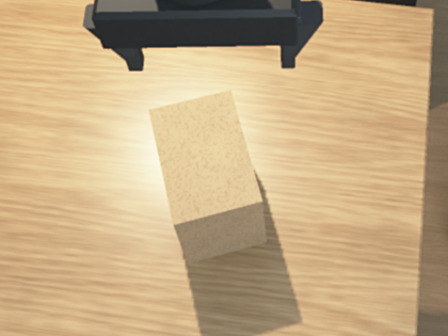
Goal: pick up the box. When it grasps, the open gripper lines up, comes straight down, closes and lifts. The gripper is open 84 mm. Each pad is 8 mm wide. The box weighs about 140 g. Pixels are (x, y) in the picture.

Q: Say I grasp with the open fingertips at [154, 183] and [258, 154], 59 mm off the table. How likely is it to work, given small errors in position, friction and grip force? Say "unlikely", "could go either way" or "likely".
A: likely
